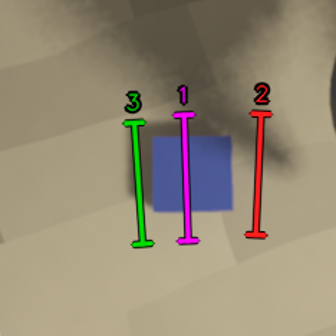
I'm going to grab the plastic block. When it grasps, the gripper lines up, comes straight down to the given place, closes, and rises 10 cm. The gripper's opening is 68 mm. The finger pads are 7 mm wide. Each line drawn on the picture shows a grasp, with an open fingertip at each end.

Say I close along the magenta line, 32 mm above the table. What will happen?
It's held firmly, and lifts cleanly.
